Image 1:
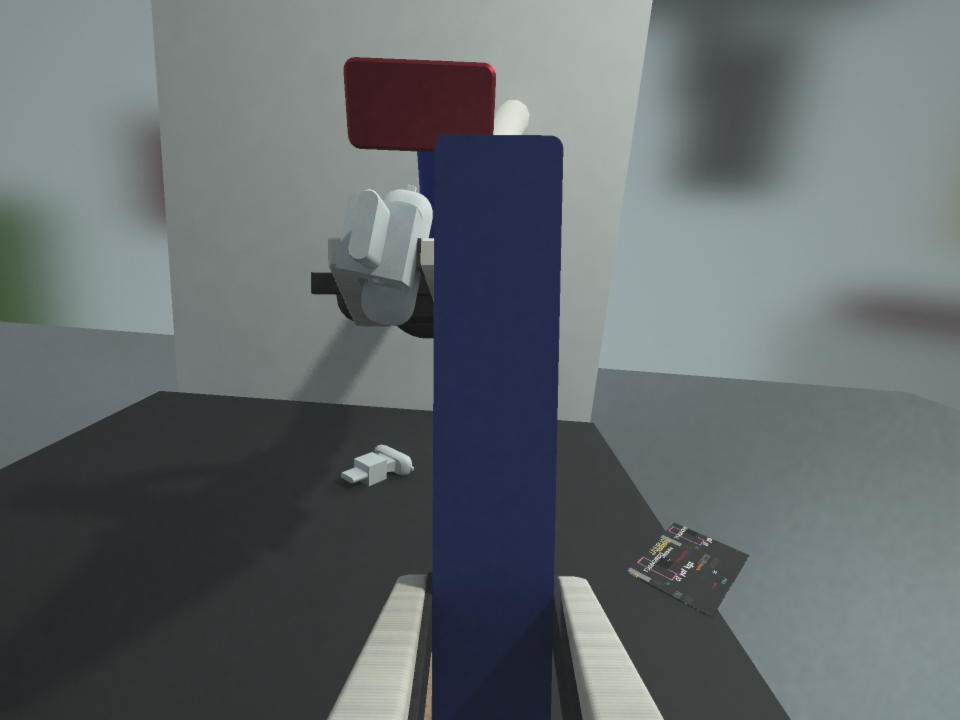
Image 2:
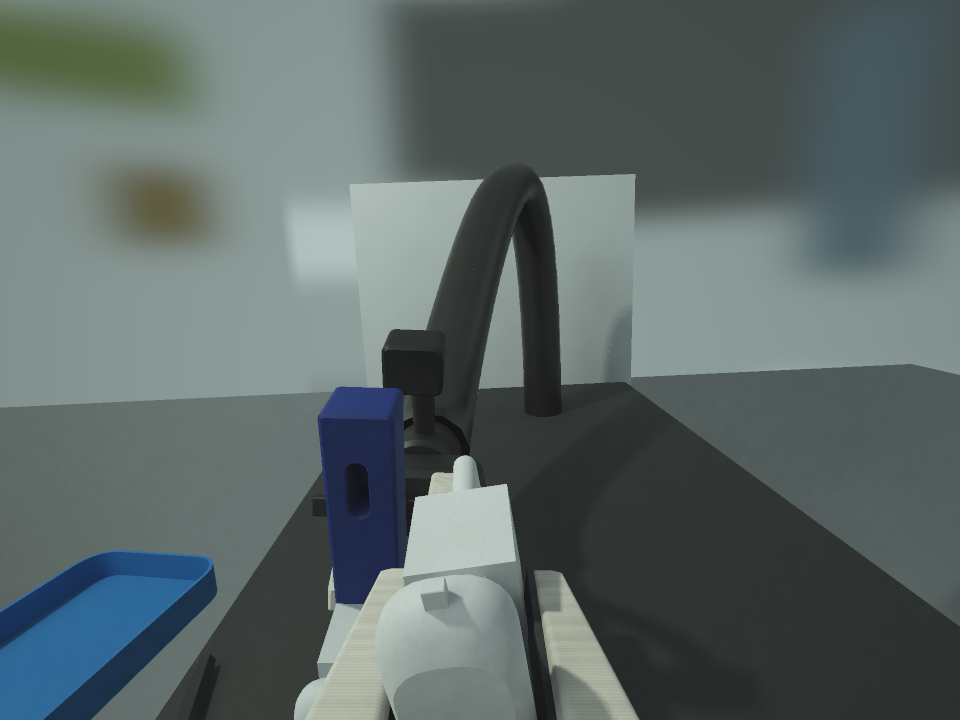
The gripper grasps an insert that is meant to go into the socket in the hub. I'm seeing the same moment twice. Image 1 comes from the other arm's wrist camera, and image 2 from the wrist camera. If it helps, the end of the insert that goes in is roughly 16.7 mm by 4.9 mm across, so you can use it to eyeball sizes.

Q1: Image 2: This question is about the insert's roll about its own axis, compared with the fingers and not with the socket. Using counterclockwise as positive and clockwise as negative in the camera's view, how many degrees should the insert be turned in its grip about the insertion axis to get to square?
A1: -11.2°
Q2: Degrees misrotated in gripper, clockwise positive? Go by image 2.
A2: -11.2°
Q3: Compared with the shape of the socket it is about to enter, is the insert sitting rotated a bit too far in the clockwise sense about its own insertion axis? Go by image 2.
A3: No
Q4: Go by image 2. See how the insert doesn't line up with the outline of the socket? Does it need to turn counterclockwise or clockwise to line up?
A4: clockwise
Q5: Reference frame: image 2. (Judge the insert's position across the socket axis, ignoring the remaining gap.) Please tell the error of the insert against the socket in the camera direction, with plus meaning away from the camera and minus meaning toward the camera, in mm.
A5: -22.8 mm
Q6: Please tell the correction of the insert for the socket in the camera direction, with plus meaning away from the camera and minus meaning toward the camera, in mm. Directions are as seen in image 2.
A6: +22.8 mm
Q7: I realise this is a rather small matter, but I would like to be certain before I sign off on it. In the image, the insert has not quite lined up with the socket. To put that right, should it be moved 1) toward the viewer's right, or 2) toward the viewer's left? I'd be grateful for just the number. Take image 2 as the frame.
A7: 2
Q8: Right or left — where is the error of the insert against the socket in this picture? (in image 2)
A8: Right
